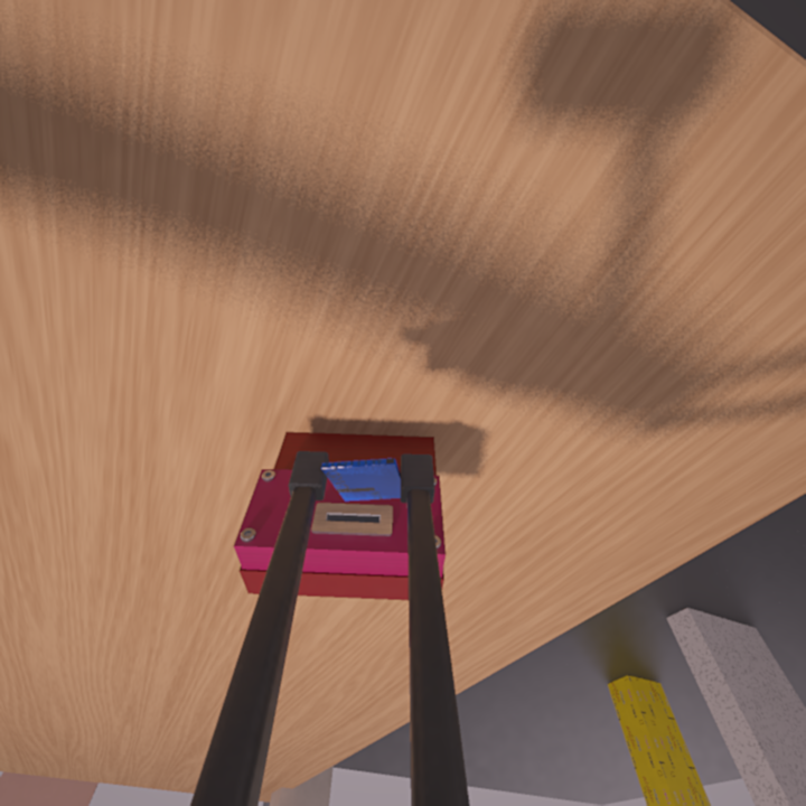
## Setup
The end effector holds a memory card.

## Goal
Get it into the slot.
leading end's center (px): (375, 496)
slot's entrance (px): (353, 518)
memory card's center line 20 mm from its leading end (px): (365, 477)
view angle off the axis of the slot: 35°
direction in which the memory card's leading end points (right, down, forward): [0.15, 0.53, 0.83]
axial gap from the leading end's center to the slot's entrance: 43.0 mm
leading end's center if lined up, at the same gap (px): (349, 457)
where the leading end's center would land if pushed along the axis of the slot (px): (376, 557)
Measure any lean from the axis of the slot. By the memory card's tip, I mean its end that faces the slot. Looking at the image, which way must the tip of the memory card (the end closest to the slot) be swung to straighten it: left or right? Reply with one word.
left
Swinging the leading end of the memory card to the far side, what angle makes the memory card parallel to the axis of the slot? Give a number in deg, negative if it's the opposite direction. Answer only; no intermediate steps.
-18
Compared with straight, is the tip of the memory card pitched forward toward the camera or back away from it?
The tip is pitched back away from the camera.
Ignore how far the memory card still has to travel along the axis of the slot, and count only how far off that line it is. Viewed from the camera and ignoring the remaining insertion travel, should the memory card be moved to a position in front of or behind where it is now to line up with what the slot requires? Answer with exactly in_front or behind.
behind
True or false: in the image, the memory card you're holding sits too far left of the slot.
False
